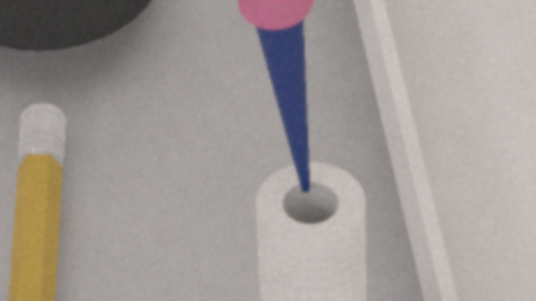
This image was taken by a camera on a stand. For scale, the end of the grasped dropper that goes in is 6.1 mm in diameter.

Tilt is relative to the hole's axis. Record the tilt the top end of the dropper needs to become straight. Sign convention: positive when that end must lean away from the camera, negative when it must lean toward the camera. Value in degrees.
5°
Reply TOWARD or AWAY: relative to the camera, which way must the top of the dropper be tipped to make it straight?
AWAY
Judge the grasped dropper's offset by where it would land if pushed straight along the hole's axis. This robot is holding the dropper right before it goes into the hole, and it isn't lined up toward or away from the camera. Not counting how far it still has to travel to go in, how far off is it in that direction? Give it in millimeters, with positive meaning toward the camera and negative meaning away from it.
-2.1 mm
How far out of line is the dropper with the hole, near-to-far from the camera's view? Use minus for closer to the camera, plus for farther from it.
+2.1 mm
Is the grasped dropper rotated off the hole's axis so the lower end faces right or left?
Right
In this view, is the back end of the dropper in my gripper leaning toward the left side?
Yes
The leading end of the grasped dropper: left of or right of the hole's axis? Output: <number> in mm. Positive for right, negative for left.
-0.5
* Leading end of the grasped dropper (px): [305, 189]
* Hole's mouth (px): [310, 203]
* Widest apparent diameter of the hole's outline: 56 px
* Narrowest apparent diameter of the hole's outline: 42 px
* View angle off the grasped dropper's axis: 37°
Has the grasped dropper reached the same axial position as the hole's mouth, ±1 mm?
Yes
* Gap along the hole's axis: 0.2 mm
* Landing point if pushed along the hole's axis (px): [306, 190]
